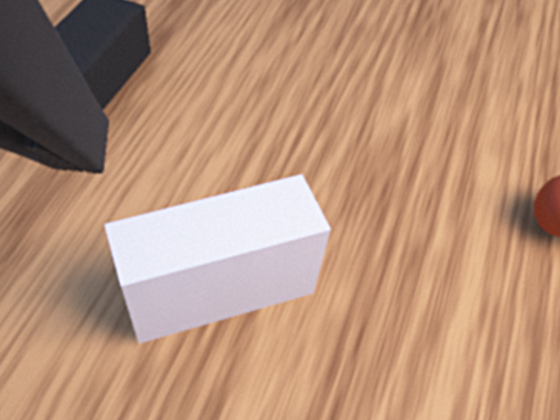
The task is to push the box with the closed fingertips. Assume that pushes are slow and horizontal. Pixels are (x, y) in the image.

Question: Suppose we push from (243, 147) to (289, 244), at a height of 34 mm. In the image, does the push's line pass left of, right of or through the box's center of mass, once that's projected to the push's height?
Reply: Right of it

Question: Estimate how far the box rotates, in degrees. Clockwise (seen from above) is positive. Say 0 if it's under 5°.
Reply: 47
